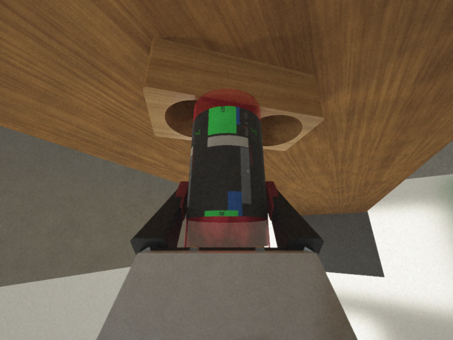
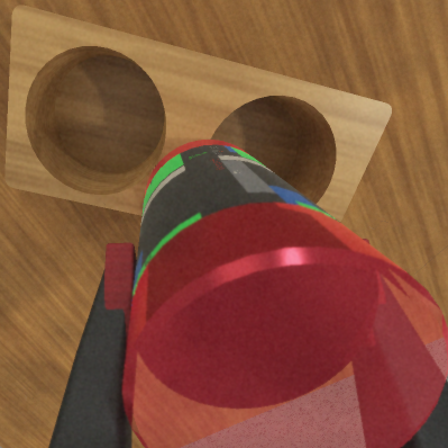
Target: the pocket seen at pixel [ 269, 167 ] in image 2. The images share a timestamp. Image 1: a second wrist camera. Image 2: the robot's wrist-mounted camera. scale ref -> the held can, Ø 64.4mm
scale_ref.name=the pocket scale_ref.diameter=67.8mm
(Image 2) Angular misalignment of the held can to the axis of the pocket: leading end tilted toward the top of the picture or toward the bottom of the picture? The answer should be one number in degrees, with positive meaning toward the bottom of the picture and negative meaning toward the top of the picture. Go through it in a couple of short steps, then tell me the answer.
Leading end at [204, 201]
50 mm back along its center line: [220, 239]
If it were straight, that would be at [220, 239]
The difference has a component of 0.0 px toward the top of the picture
At about 2.3 px/mm, that's 0.0 / 2.3 = 0.0 mm
Its rear end leans asin(0.0 / 50) = 0° that way
Final answer: 0
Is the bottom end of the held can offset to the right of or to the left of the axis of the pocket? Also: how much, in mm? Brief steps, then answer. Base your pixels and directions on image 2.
Leading end at [204, 201], pocket at [269, 167]
Gap along the axis ≈ 0.2 mm
Pushed straight in, it lands at [204, 201]
Its miss has a component of 61.3 px left
Scale that way ≈ 1.91 px/mm
Offset = 61.3 / 1.91 = 32.1 mm
Final answer: Left, 32.1 mm
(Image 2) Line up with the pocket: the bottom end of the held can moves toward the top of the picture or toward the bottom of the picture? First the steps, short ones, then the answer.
Leading end at [204, 201], pocket at [269, 167]
Gap along the axis ≈ 0.2 mm
Pushed straight in, it lands at [204, 201]
Its miss has a component of 33.9 px toward the bottom of the picture
Scale that way ≈ 1.9 px/mm
Offset = 33.9 / 1.9 = 17.8 mm
Final answer: Up
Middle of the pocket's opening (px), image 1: [197, 122]
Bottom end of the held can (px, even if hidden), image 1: [227, 112]
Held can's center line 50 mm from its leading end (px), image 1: [227, 158]
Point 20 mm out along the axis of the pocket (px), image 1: [196, 138]
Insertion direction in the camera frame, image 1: [0.00, -0.94, 0.33]
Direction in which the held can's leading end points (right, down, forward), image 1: [0.00, -0.94, 0.33]
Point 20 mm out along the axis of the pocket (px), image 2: [281, 177]
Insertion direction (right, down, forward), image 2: [-0.01, -0.42, 0.91]
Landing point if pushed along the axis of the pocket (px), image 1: [227, 111]
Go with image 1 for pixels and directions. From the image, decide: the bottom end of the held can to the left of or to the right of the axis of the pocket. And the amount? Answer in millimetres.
Right, 30.3 mm
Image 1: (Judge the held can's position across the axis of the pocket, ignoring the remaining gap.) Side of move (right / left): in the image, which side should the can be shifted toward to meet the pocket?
Left
